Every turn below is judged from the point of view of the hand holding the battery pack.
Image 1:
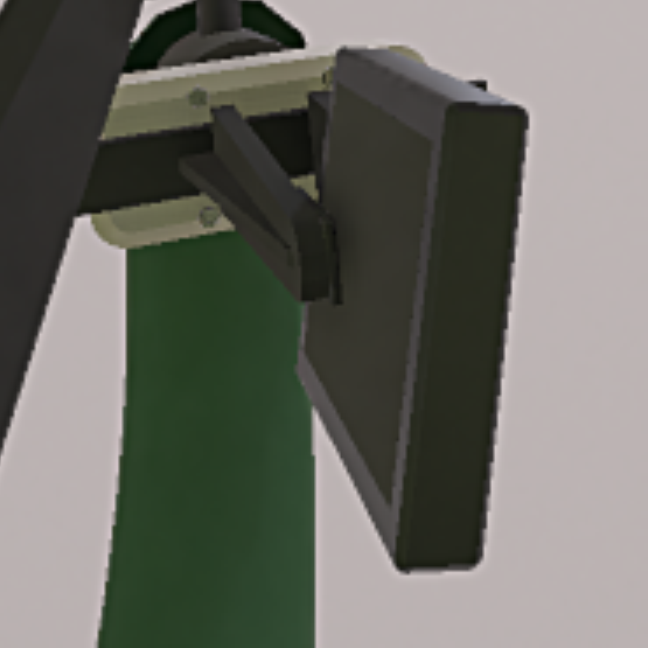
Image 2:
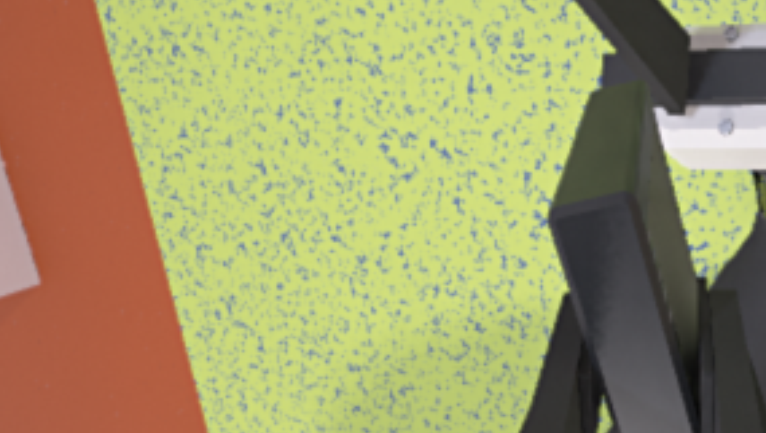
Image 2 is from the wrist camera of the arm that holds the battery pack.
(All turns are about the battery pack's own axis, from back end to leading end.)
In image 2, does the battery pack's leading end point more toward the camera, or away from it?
Away

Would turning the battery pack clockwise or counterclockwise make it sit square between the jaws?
Clockwise

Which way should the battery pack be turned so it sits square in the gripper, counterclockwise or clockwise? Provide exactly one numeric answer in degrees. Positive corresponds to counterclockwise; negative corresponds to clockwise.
-13
